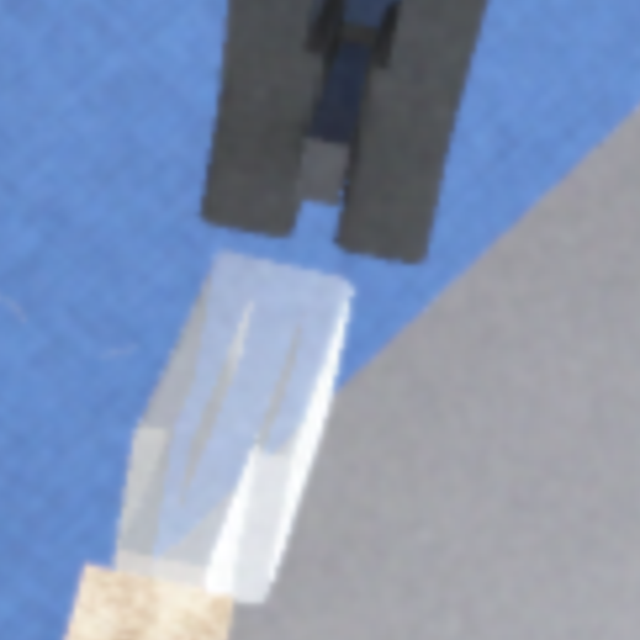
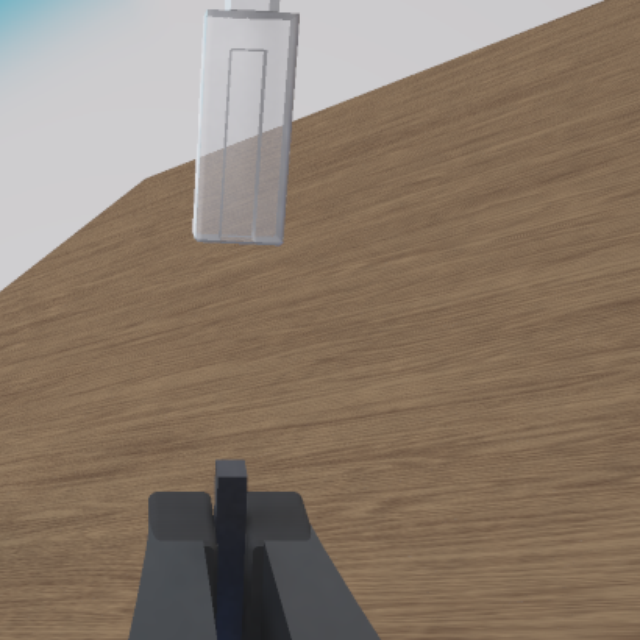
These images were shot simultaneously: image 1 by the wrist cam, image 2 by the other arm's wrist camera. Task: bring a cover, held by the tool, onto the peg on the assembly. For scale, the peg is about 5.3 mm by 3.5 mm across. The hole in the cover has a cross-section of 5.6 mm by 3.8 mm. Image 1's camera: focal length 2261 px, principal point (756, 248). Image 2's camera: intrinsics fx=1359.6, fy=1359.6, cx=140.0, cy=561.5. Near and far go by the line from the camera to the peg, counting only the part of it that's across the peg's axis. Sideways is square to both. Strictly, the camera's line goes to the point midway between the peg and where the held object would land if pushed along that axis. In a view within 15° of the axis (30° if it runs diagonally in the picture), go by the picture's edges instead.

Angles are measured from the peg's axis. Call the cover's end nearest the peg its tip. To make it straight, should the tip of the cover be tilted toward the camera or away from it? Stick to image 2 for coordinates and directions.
The tip should be tilted 8° away from the camera.
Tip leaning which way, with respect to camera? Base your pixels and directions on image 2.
Toward the camera.
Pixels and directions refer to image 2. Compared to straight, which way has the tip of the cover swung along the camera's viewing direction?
Toward the camera
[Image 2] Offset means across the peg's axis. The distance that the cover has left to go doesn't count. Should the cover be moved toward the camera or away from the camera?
toward the camera
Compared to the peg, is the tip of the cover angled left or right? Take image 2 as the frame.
Left.
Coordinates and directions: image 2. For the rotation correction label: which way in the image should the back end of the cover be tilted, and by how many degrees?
Left, 2°
